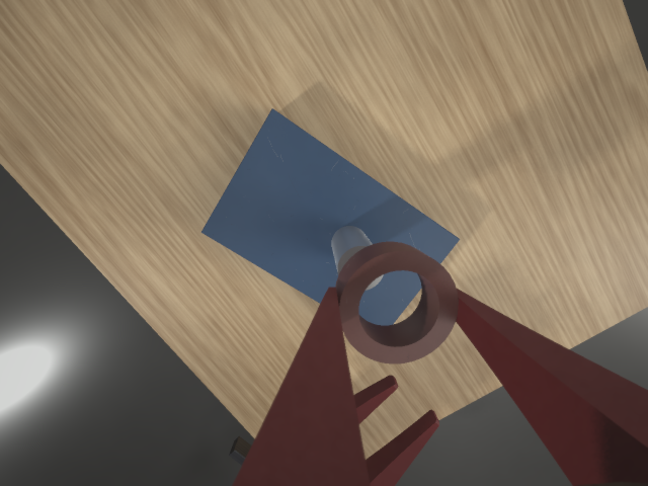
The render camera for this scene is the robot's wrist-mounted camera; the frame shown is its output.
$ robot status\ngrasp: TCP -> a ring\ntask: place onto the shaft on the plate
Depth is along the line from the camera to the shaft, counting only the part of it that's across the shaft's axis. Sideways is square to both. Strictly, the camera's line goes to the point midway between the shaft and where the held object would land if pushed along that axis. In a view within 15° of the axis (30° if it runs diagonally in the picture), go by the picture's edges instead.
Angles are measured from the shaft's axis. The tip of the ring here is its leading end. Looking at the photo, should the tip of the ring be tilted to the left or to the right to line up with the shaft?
To the right.
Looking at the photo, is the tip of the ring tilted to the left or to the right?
To the left.
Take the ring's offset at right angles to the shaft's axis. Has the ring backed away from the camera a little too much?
Yes
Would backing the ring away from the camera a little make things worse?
Yes
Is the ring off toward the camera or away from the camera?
away from the camera
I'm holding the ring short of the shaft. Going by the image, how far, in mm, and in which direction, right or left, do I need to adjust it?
5.5 mm, left
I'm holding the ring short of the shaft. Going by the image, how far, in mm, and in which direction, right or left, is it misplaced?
5.5 mm, right
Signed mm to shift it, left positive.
5.5 mm
